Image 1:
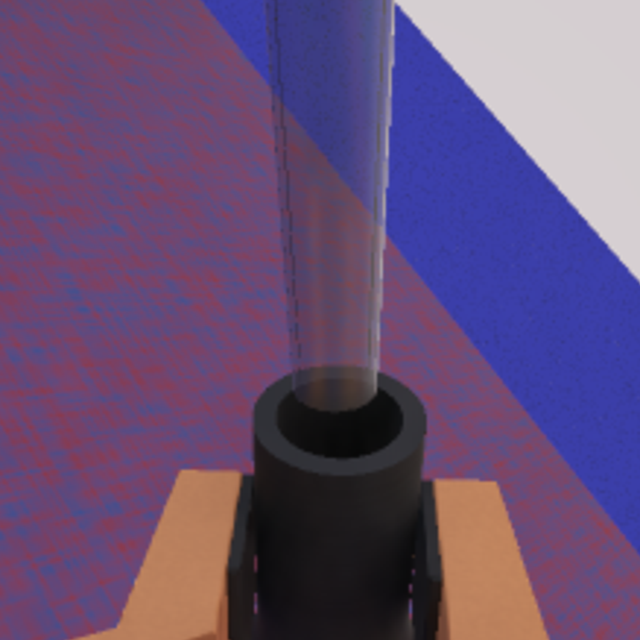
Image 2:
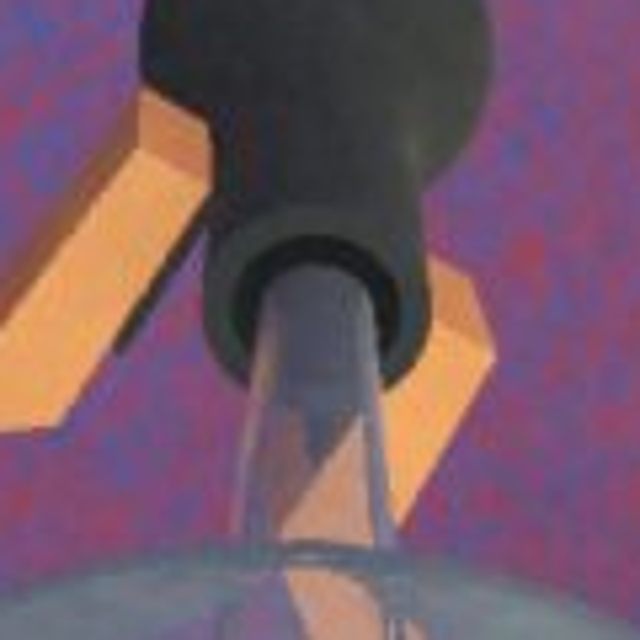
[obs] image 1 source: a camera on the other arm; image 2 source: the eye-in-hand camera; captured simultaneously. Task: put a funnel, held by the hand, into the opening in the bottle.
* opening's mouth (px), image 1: (339, 416)
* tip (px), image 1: (334, 386)
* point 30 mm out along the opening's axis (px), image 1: (348, 146)
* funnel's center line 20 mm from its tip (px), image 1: (332, 209)
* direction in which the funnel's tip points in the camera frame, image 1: [0.03, 0.82, 0.57]
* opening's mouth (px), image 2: (315, 311)
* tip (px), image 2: (316, 316)
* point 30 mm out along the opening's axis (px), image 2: (316, 542)
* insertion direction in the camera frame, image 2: [0.07, -0.30, 0.95]
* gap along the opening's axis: 3 mm
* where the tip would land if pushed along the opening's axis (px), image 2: (316, 297)
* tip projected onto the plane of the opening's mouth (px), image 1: (334, 410)

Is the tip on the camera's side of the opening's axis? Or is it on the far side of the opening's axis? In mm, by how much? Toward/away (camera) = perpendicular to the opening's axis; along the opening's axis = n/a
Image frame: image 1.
1 mm to the far side

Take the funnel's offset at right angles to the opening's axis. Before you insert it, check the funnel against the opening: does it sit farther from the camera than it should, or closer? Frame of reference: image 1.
Farther

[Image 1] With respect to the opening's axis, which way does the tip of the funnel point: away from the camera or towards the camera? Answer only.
towards

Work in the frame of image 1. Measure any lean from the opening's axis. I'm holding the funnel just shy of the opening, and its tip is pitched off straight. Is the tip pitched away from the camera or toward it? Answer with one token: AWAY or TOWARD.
TOWARD

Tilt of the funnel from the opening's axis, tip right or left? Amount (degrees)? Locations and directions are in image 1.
2° right

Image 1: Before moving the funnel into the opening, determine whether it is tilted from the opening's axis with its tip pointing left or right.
right
